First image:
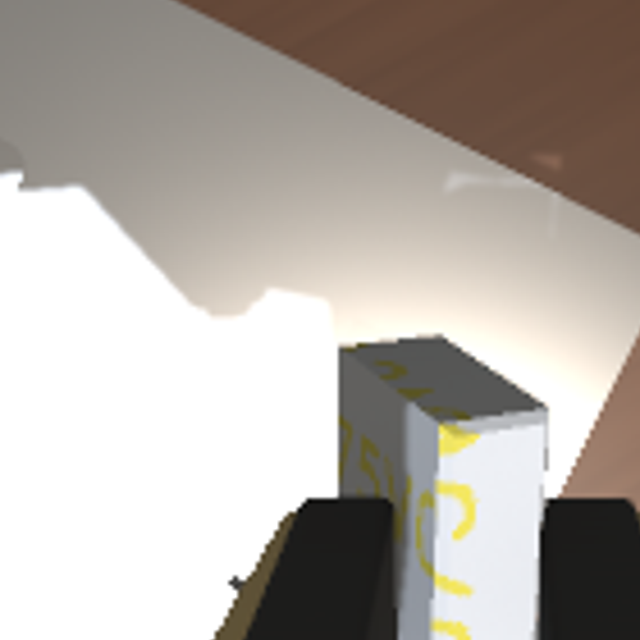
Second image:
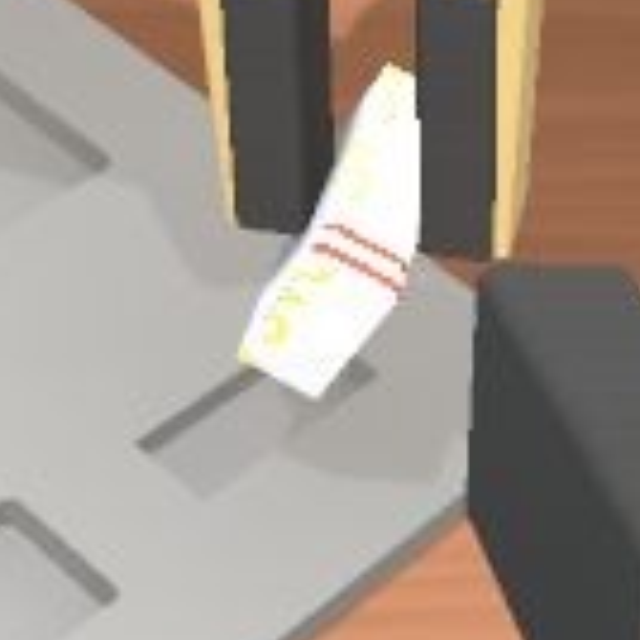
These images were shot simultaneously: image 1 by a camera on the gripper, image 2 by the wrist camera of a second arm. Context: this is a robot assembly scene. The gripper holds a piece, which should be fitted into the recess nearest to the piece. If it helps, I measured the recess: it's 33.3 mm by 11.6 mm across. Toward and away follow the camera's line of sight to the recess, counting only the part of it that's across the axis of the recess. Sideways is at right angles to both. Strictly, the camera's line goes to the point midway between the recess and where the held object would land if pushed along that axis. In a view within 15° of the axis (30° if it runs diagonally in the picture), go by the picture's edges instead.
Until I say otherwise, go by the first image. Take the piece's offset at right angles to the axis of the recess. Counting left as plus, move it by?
3.3 mm
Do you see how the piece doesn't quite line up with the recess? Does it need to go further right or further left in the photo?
It needs to go further left.
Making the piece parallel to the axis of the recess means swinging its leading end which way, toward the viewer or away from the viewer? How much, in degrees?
Away, 13 deg
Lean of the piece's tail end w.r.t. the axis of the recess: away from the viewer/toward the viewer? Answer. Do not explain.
Away
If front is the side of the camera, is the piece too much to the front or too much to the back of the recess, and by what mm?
Too much to the front, 2.4 mm.
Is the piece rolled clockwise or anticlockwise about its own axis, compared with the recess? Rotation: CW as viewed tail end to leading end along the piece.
Anticlockwise
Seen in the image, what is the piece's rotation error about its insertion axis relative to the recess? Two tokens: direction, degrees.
anticlockwise 27
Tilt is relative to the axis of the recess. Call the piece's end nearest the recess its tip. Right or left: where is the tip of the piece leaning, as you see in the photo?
left
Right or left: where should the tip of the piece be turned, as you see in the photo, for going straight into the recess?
right
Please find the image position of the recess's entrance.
[338, 473]
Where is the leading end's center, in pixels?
[382, 492]
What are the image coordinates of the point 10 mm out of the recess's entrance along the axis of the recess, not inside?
[349, 499]
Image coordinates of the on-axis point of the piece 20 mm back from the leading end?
[476, 580]
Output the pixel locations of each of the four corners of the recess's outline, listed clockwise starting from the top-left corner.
[355, 317], [449, 360], [321, 622], [226, 586]
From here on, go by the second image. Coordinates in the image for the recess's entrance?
[260, 407]
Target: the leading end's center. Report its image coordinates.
[312, 282]
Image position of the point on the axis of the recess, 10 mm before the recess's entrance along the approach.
[274, 351]
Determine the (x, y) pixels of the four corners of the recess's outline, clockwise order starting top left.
[133, 443], [312, 321], [380, 374], [203, 501]
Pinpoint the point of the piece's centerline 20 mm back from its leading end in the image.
[383, 189]
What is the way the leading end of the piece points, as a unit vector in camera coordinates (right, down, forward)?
[-0.32, 0.60, 0.74]
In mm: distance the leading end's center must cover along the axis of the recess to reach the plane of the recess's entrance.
19.5 mm
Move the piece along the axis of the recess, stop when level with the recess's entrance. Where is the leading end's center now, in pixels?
[283, 394]
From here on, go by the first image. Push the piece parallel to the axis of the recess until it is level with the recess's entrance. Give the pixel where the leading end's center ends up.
[356, 441]
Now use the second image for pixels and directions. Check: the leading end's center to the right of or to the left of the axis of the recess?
Right
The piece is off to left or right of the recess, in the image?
Right
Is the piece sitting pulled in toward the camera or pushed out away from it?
Pushed out away from the camera, 3.3 mm.
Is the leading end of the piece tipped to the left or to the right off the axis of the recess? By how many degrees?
Left, 15 deg
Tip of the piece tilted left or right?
Left
